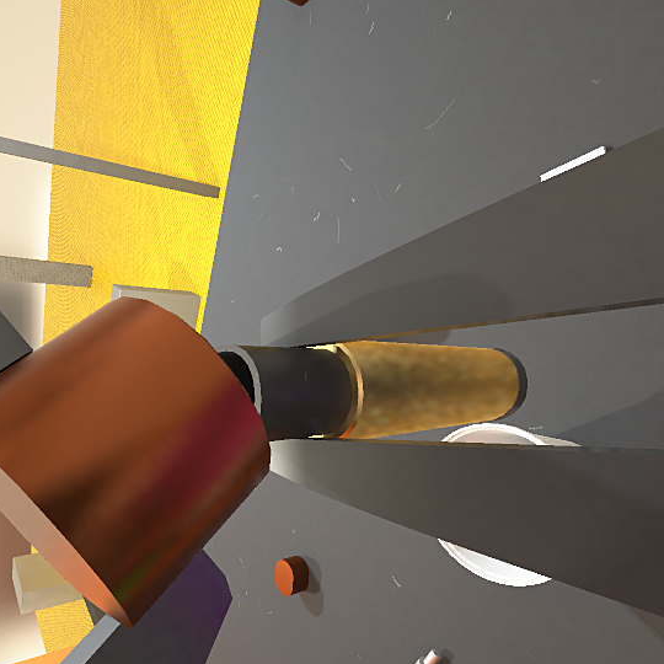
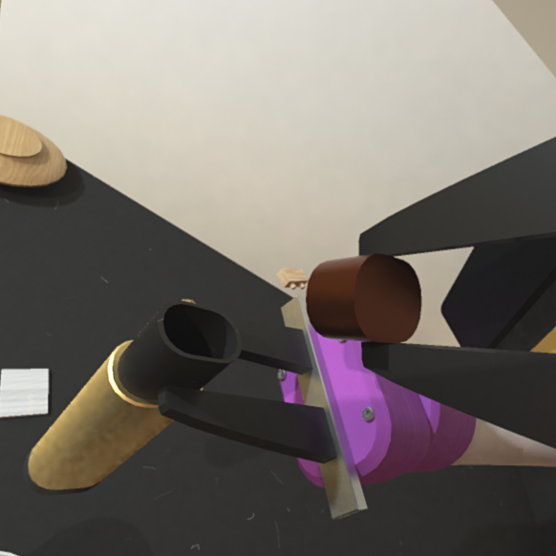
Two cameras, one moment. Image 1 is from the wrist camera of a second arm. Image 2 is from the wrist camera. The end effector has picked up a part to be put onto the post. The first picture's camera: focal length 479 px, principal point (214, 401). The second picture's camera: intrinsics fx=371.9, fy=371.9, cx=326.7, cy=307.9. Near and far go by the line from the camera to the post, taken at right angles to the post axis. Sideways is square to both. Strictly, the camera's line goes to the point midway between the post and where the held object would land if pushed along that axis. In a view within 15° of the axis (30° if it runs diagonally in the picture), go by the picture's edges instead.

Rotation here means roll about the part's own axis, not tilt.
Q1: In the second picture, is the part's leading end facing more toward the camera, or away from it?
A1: Away
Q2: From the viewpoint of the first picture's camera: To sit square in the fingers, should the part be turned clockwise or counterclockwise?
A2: Counterclockwise
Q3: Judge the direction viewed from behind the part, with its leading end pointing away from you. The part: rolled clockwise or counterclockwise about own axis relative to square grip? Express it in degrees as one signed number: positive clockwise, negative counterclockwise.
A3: 6
